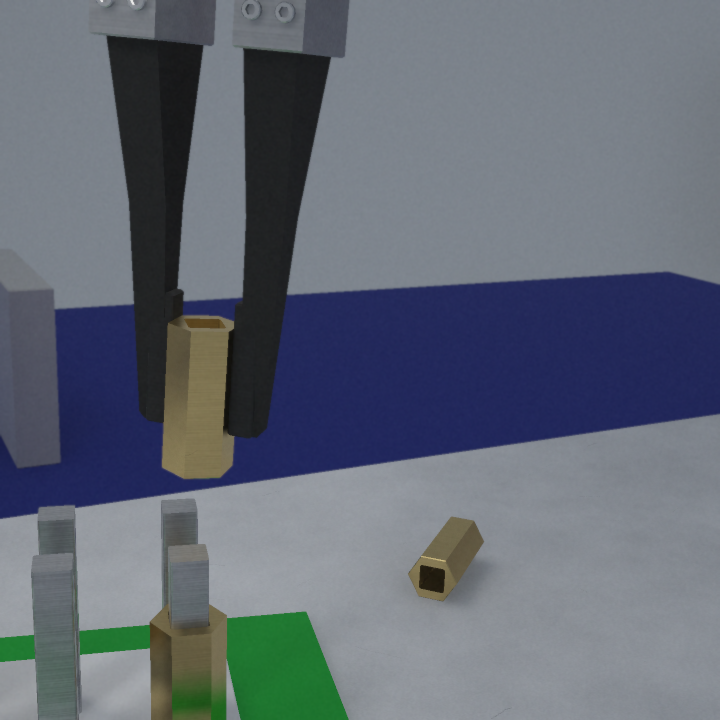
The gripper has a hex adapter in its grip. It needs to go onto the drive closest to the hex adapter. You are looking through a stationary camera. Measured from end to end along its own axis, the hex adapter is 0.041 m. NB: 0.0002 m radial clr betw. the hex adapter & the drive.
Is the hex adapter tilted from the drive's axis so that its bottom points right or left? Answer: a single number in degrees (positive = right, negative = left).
-2.8
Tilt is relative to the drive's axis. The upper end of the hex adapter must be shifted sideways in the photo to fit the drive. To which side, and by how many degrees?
Left, 2.8°
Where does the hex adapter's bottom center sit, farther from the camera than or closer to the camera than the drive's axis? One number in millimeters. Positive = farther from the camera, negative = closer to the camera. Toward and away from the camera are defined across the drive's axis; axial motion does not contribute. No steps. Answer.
1.0
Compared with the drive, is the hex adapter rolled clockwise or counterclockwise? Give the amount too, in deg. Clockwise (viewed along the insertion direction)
3.1° counterclockwise
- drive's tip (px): [179, 505]
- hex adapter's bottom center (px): [197, 467]
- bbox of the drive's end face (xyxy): [160, 498, 197, 513]
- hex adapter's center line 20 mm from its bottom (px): [201, 398]
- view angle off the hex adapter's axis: 67.9°
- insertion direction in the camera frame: [-0.04, 0.96, 0.26]
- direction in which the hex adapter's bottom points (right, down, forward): [-0.09, 0.96, 0.27]
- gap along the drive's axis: 11.0 mm
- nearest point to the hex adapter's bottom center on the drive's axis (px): [178, 468]
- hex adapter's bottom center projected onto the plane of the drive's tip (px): [197, 503]
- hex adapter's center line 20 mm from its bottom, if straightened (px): [197, 397]
